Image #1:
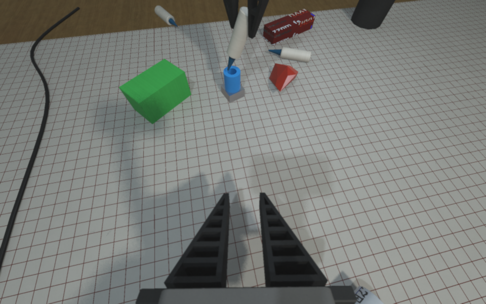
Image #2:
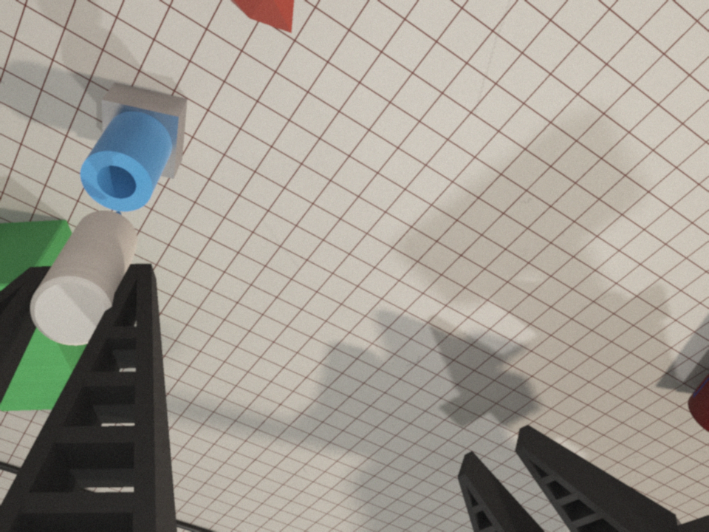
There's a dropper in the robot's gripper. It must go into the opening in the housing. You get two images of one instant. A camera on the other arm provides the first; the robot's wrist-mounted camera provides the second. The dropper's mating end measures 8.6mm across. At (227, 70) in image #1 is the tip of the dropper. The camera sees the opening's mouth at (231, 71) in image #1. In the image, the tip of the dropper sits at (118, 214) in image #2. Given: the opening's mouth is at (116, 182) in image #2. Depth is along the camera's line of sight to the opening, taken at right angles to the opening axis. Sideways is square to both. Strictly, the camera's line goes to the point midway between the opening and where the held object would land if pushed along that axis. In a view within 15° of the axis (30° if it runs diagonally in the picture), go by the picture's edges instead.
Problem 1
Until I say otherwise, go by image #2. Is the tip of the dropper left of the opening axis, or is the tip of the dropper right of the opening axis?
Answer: right
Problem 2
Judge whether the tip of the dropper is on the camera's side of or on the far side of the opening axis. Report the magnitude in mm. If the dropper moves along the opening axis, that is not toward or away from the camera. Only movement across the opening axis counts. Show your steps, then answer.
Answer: Image #2: tip at (118, 214), opening at (116, 182)
Image #1: tip at (227, 70), opening at (231, 71)
Let g be the gap along the axis, d the offset away from image #2's camera, and s the offset to the right in image #2
s ≈ 4.3 mm
In image #2 it looks 7.6 mm out along the axis: 0.61 g + 0.79 d - 0.01 s = 7.6
In image #1 it looks 1.4 mm out along the axis: 0.78 g - 0.09 d - 0.62 s = 1.4
Solving: g = 5.8 mm, d = 5.2 mm
Answer: far side, 5.2 mm
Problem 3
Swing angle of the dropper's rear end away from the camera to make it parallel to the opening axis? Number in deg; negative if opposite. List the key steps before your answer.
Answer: Tip at (118, 214)
50 mm back along its center line: (83, 288)
If it were straight, that would be at (51, 344)
The difference has a component of 53.3 px towards the camera
At about 3.11 px/mm, that's 53.3 / 3.11 = 17.1 mm
Its rear end leans asin(17.1 / 50) = 20° that way, so its tip points away from the camera
Answer: 20
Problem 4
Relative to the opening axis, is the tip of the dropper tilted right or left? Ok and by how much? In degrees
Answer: 0 degrees
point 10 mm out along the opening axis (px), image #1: (231, 63)
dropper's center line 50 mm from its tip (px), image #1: (243, 25)
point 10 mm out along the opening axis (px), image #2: (105, 202)
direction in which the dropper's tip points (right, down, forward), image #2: [-0.18, -0.39, 0.90]
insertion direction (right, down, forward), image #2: [0.02, -0.64, 0.77]
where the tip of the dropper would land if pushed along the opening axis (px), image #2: (124, 202)
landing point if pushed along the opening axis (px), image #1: (228, 74)
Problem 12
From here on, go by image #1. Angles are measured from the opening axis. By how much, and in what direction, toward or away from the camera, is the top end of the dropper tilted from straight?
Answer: 3° away from the camera
